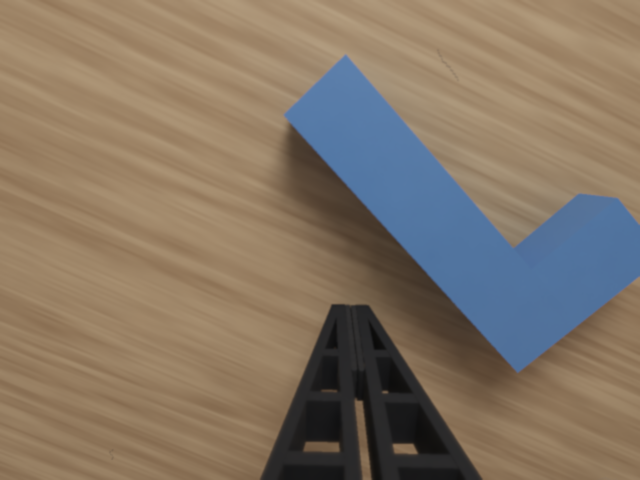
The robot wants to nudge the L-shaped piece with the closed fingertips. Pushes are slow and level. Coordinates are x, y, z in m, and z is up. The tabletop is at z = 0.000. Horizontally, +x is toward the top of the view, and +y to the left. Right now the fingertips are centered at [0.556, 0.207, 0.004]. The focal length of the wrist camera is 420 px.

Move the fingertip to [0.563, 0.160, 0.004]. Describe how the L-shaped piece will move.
It slides, and turns counterclockwise by about 15° (seen from above).
